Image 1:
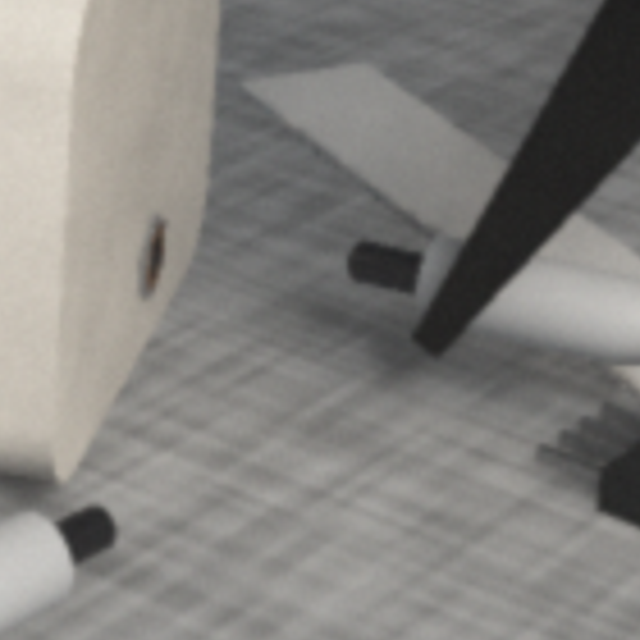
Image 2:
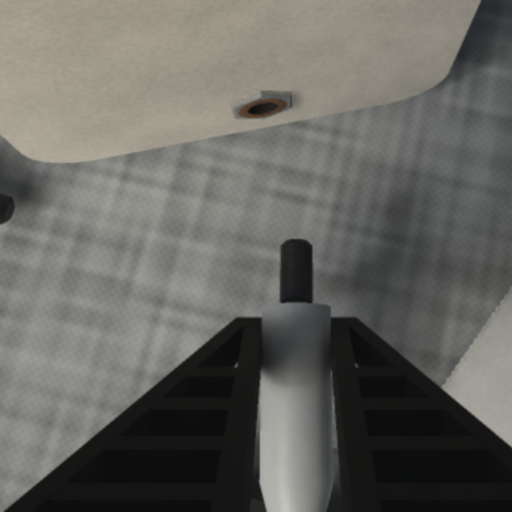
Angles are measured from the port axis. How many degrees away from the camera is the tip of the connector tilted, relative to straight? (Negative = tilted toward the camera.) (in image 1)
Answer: 10.5°
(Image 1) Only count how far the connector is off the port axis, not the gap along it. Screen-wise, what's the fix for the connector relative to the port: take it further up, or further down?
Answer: Take it further down on the screen.
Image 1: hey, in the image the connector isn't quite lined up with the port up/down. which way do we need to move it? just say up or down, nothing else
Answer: down
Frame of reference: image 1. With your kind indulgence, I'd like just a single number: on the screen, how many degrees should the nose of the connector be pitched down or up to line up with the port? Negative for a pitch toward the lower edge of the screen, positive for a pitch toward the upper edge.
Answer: -4.4°
